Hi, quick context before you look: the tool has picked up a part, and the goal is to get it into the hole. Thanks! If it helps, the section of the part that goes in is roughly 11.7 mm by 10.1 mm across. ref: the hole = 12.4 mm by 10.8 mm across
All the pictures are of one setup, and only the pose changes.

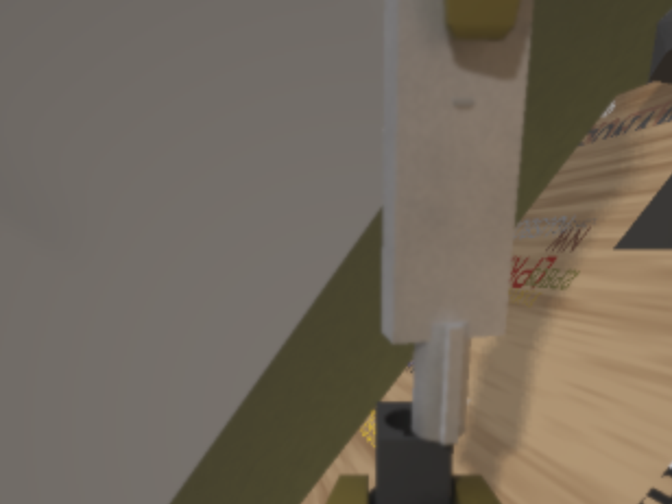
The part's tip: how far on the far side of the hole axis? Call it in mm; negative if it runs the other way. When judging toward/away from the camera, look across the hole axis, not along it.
-5.3
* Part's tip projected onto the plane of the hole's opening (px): [438, 431]
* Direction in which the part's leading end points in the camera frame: [-0.01, 0.90, 0.43]
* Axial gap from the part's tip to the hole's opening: 0.4 mm

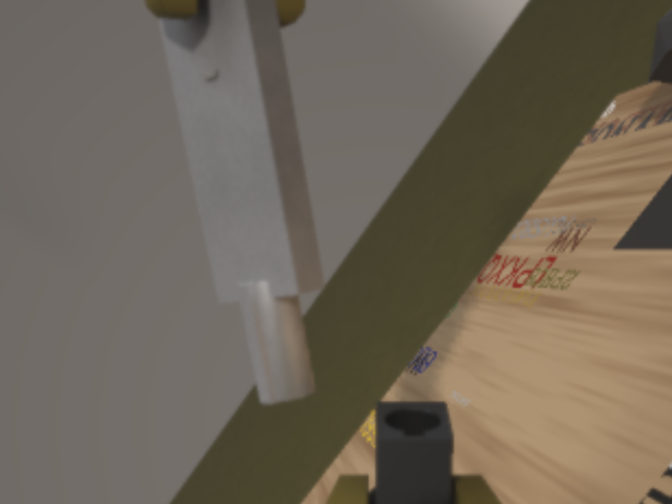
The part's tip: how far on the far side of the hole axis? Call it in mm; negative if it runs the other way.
0.0
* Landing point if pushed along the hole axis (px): [291, 421]
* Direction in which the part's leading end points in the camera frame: [0.16, 0.95, 0.26]
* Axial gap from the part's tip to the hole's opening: 5.5 mm

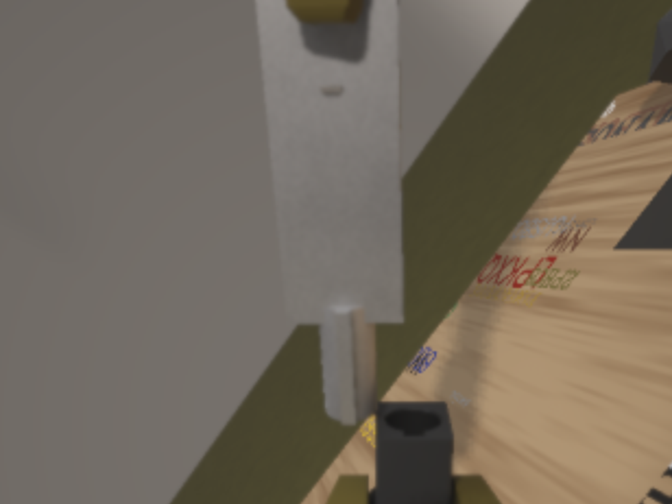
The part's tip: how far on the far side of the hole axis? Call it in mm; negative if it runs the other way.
-1.0
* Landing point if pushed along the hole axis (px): [352, 421]
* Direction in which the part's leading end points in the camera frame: [0.03, 0.88, 0.47]
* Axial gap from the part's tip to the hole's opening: 2.4 mm

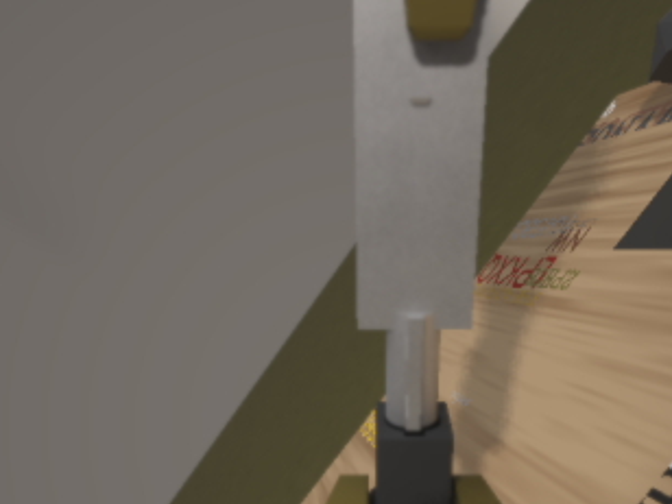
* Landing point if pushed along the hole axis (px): [411, 419]
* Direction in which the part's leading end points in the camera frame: [0.00, 0.90, 0.43]
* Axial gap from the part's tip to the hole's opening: 0.4 mm

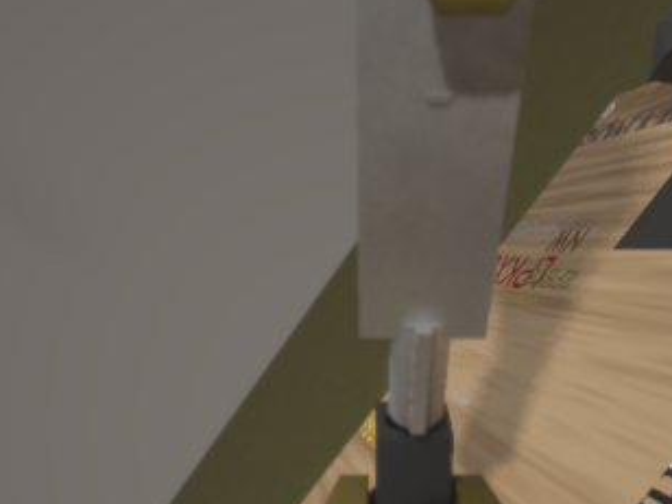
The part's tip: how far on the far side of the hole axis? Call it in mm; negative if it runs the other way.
-7.5
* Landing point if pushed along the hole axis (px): [415, 436]
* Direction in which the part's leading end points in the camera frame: [-0.01, 0.73, 0.68]
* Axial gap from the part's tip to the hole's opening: 5.1 mm

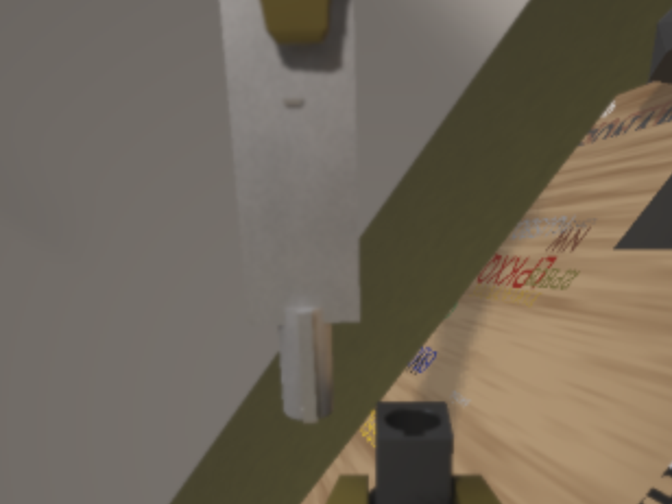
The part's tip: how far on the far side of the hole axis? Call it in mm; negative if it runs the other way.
4.4
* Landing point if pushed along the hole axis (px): [309, 411]
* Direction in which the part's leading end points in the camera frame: [0.01, 0.91, 0.42]
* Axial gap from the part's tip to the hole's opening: 0.2 mm

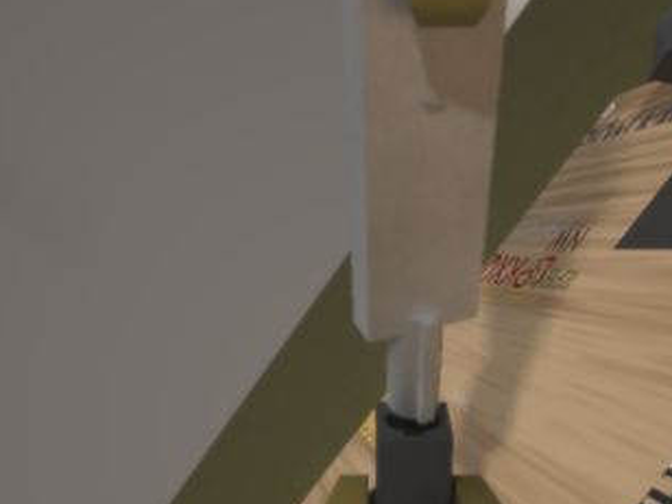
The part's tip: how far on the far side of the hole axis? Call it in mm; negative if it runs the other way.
0.1
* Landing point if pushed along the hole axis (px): [412, 419]
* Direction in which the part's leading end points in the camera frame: [0.01, 0.75, 0.66]
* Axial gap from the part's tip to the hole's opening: 3.5 mm

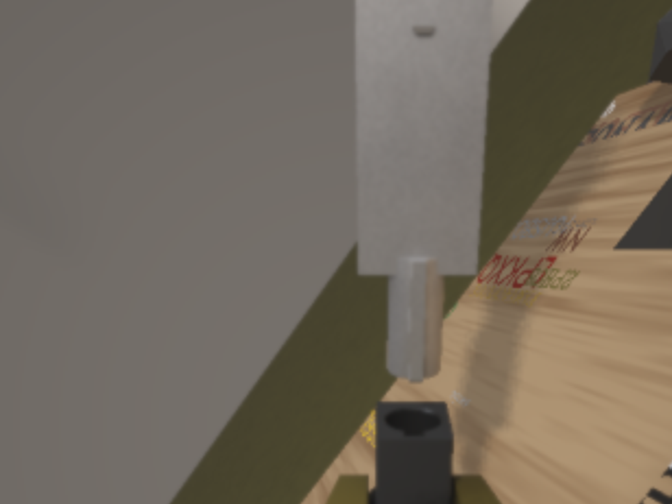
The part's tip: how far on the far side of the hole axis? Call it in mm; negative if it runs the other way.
0.0
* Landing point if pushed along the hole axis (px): [413, 419]
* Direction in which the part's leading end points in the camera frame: [0.00, 0.90, 0.43]
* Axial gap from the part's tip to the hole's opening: 10.3 mm
